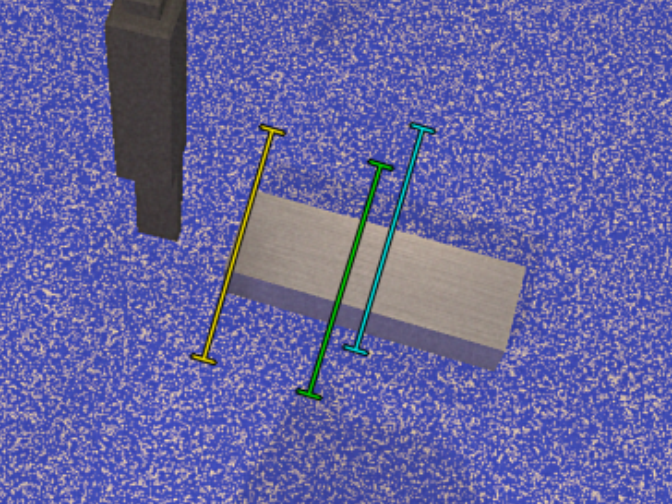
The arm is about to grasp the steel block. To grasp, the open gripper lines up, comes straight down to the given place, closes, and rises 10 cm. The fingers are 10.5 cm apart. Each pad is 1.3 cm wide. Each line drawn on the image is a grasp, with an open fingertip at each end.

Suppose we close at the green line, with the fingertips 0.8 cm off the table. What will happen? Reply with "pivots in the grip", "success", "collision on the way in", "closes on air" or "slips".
success
